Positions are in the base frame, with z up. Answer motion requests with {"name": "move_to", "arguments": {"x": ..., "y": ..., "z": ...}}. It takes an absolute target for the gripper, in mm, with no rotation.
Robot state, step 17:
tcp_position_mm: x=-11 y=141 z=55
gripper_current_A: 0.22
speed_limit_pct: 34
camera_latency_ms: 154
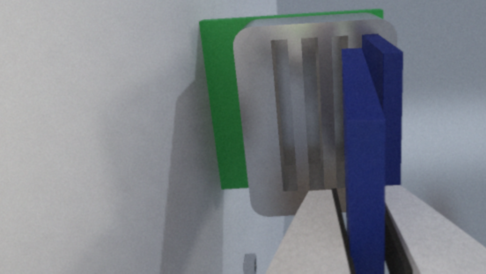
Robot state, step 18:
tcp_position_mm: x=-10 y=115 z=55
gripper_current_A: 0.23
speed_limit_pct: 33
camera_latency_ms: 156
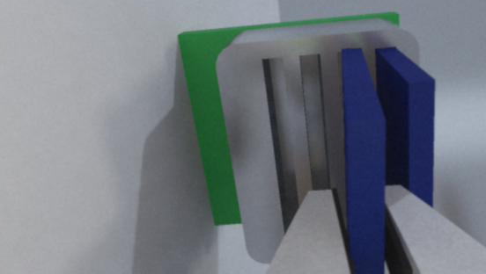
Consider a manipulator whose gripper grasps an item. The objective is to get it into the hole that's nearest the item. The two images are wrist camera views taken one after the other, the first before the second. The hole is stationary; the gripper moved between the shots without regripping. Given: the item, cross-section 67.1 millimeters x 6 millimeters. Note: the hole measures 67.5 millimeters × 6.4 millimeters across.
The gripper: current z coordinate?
55
